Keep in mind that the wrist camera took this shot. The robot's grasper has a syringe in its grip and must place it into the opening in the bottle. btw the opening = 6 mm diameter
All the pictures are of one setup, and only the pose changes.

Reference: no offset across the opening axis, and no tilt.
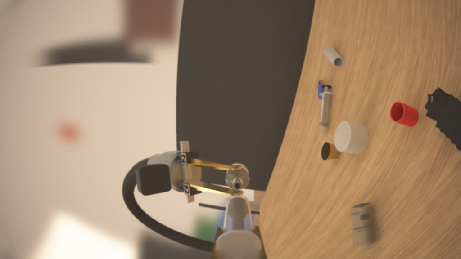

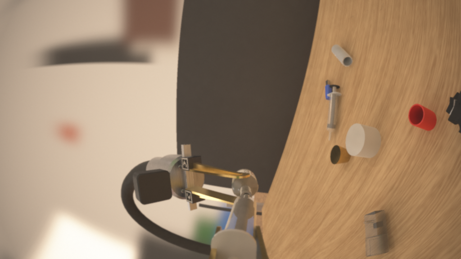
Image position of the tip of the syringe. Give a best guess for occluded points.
x=246, y=196
